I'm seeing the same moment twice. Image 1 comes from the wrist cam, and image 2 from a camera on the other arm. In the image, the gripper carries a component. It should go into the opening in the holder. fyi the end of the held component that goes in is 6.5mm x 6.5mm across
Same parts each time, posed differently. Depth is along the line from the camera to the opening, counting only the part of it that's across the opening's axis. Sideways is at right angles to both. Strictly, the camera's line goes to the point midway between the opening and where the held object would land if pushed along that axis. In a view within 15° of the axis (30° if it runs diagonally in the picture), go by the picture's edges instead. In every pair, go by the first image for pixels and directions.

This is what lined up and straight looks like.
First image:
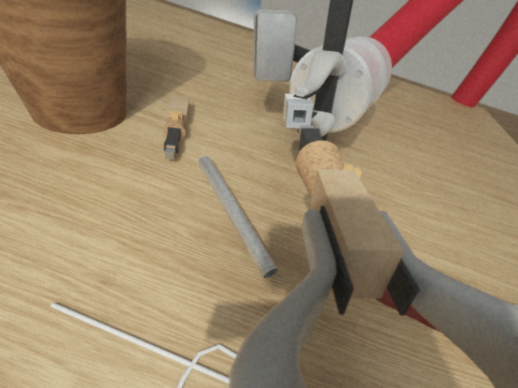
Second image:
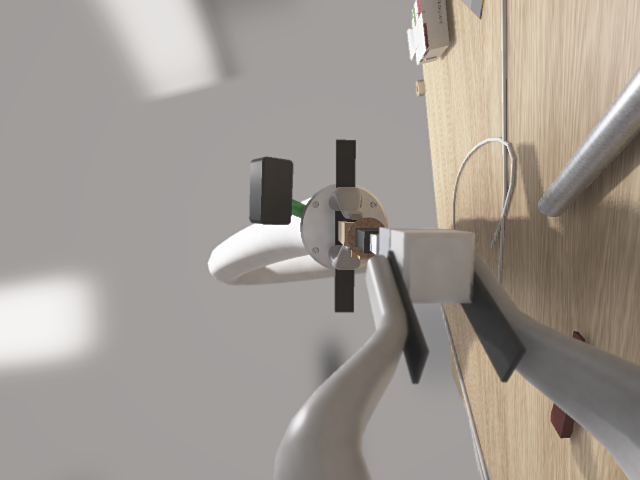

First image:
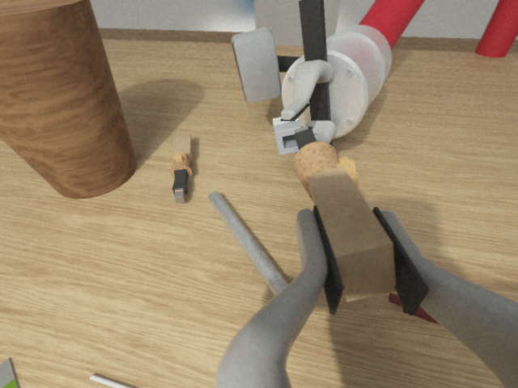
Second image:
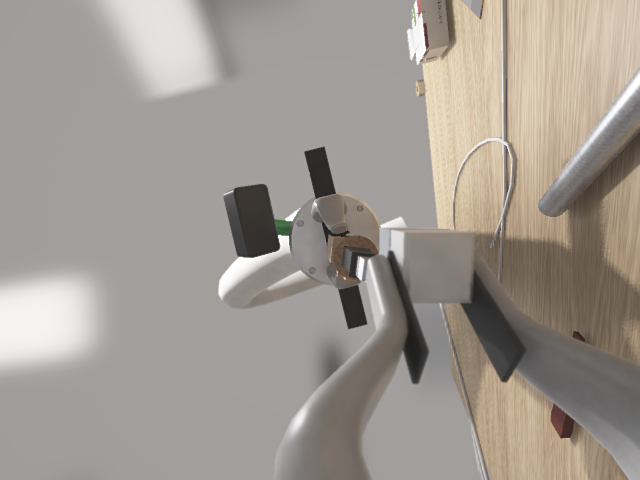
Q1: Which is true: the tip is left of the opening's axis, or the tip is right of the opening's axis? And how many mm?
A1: Right, 7.5 mm
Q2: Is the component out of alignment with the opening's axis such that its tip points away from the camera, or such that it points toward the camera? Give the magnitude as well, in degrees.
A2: 0 deg

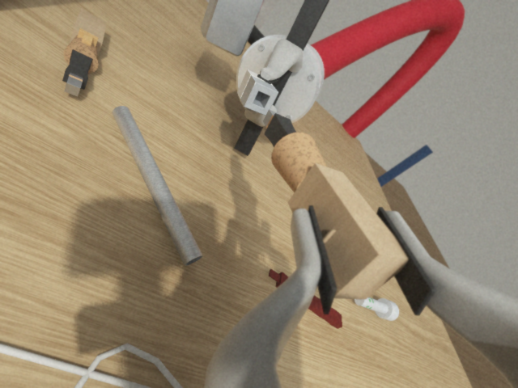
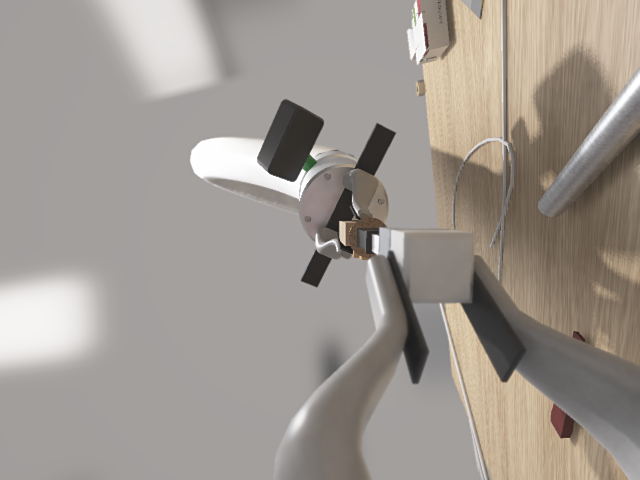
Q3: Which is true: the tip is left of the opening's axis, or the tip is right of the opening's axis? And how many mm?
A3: Left, 0.3 mm
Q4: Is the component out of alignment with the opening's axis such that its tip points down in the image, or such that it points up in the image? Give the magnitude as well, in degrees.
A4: 0 deg
